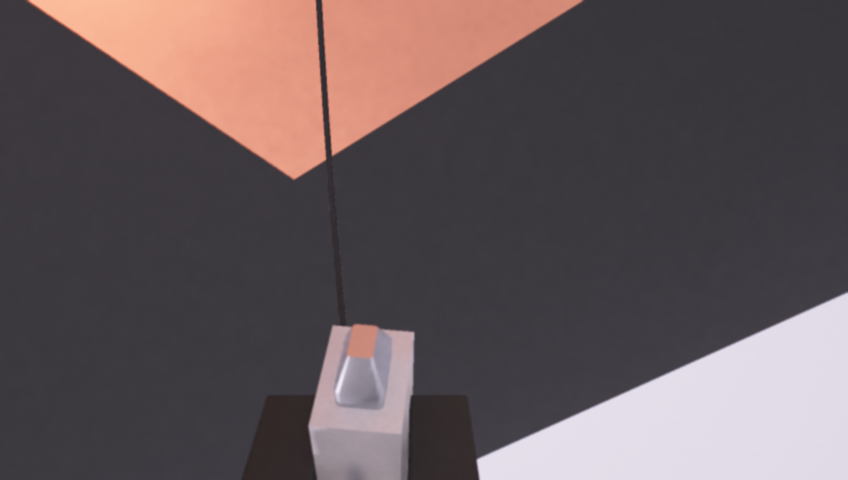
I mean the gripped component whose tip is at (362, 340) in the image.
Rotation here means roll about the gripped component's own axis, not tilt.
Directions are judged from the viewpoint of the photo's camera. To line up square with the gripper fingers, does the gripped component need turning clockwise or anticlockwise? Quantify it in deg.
5° anticlockwise

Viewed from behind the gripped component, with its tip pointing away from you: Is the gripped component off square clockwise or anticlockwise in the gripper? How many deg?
5° anticlockwise
